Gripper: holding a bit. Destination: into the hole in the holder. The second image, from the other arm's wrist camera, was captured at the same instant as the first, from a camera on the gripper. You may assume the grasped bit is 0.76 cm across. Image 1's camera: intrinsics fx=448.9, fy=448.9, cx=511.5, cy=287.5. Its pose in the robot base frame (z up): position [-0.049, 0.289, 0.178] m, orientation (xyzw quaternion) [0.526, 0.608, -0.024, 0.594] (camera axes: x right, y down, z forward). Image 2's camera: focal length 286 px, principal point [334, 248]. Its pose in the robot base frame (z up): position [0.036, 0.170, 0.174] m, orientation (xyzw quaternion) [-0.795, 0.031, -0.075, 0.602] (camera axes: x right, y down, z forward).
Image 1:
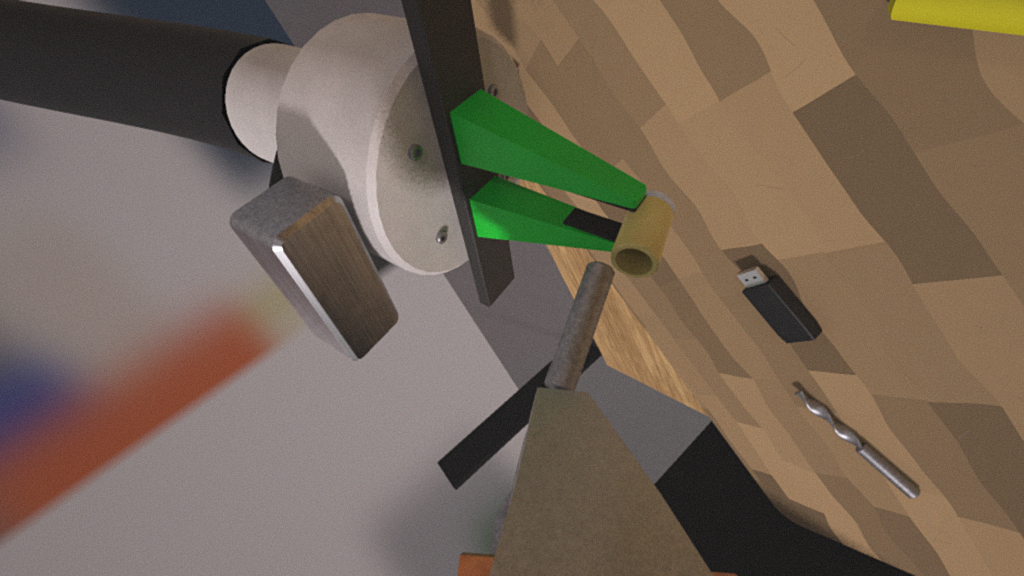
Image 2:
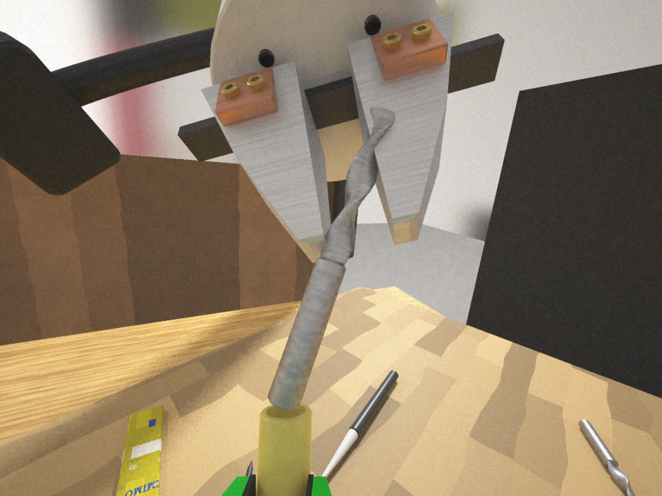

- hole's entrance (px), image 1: [633, 262]
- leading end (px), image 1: [601, 266]
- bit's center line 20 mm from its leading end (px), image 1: [577, 336]
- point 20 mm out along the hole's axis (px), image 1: [613, 320]
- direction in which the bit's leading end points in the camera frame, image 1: [0.36, -0.89, 0.28]
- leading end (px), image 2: [282, 404]
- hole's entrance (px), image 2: [286, 410]
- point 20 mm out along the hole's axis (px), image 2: [288, 327]
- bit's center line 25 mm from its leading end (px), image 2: [319, 297]
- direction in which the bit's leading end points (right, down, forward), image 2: [-0.33, 0.93, -0.15]
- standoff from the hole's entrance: 4 mm
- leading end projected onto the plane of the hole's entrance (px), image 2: [281, 422]
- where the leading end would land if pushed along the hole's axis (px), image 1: [605, 256]

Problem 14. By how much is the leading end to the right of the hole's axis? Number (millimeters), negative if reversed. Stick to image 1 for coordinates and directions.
-7

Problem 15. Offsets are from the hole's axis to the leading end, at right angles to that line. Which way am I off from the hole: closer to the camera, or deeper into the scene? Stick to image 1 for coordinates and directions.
Deeper into the scene.

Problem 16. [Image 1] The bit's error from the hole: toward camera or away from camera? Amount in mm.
Away from camera, 2 mm.

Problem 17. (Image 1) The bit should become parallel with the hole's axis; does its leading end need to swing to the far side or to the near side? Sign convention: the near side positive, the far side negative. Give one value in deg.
-19

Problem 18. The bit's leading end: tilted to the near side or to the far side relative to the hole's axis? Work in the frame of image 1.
near side

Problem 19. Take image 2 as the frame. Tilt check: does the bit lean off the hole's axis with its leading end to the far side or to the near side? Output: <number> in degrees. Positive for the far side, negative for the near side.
5

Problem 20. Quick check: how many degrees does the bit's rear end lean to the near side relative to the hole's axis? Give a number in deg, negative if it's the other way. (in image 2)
5
